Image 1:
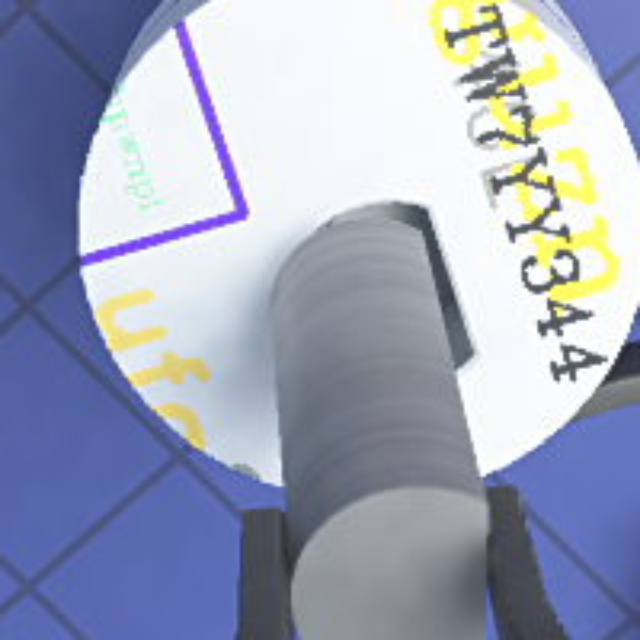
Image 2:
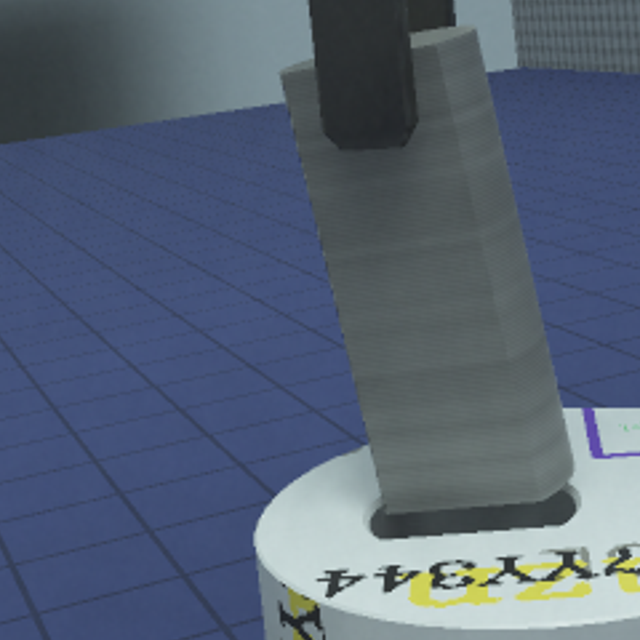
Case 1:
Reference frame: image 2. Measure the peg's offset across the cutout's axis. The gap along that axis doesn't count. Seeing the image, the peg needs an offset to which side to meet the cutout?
The left
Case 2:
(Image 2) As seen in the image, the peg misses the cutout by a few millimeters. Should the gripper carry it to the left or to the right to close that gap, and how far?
To the left, 0.9 mm
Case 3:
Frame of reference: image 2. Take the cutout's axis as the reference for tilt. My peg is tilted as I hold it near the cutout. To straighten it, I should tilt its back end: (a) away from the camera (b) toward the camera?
a
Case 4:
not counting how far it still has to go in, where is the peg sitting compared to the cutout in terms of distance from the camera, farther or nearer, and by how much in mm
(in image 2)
farther, 2.6 mm
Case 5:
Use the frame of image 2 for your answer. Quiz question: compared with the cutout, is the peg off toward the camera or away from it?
Away from it
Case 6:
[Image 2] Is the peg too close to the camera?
No.
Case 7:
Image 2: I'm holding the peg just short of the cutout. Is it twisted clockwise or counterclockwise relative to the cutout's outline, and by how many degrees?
Clockwise, 17 degrees.
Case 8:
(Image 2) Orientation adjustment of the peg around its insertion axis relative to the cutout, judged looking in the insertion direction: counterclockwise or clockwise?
counterclockwise
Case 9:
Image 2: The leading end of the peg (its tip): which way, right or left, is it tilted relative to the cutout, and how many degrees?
Right, 7°
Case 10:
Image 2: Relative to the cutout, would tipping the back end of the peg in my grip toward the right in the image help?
Yes
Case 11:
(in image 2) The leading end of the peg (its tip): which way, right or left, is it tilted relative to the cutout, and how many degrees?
Right, 7°
